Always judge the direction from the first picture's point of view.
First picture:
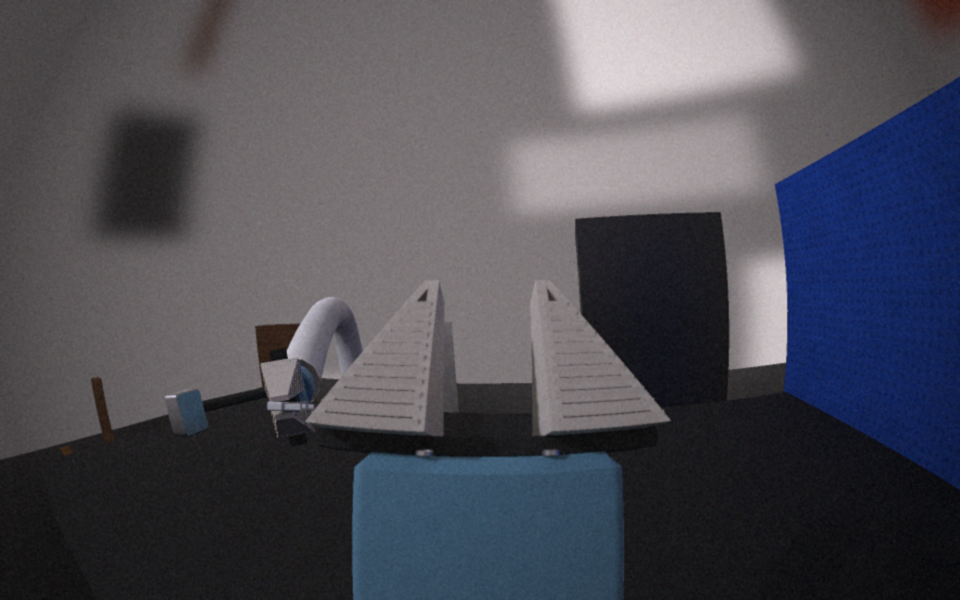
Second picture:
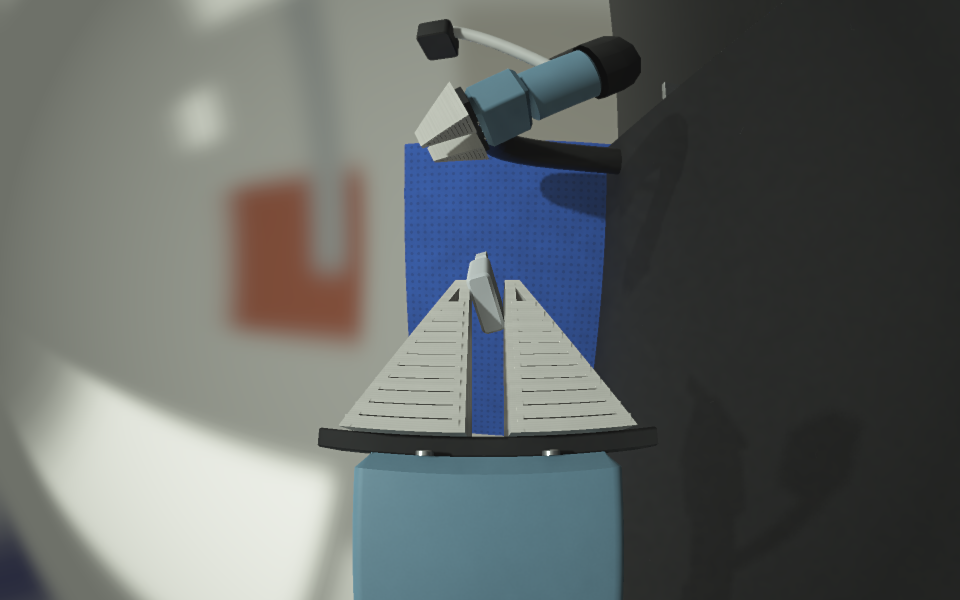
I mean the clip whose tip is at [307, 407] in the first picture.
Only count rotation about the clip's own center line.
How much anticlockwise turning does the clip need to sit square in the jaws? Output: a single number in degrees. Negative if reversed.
16

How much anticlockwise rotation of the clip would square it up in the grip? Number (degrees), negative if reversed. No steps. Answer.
16

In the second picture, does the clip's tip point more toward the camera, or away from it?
Away
